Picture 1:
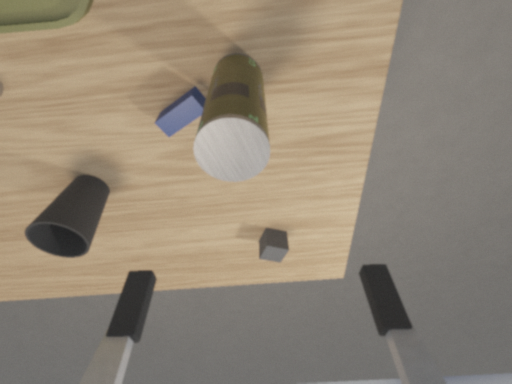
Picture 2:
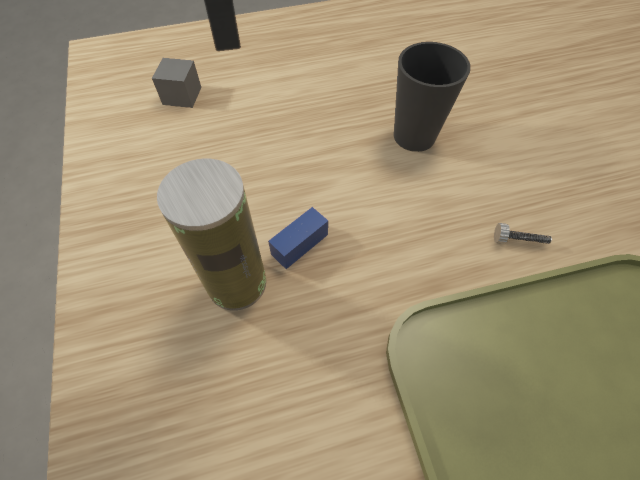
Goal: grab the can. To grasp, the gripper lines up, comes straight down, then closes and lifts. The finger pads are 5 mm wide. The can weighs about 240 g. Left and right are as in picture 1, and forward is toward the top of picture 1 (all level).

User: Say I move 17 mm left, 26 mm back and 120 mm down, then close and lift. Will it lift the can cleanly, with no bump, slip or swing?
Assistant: No

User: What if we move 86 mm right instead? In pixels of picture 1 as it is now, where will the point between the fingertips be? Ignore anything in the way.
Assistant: (452, 268)

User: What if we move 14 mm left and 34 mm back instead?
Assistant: (230, 307)

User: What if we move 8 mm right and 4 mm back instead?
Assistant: (275, 276)

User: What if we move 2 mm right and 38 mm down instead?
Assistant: (259, 209)

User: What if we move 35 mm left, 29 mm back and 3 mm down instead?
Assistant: (189, 298)

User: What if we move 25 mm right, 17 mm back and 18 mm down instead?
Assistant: (303, 257)

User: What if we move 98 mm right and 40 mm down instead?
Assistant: (433, 203)
